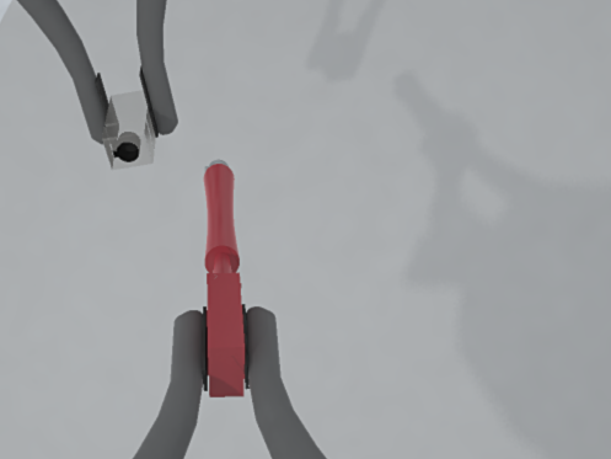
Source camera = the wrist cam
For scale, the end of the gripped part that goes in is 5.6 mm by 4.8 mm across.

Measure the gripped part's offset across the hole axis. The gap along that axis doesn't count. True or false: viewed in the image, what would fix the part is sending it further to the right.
False
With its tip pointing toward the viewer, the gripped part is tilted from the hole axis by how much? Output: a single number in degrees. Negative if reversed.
-1
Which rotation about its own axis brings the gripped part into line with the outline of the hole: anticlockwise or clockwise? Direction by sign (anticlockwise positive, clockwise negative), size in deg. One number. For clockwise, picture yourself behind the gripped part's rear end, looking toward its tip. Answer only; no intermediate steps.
10
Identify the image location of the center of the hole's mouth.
(127, 152)
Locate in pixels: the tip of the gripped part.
(218, 168)
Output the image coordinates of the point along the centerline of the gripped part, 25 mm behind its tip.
(220, 229)
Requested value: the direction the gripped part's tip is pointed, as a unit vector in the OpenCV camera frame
[-0.06, -0.65, 0.76]
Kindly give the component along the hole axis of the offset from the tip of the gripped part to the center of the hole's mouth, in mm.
6.3
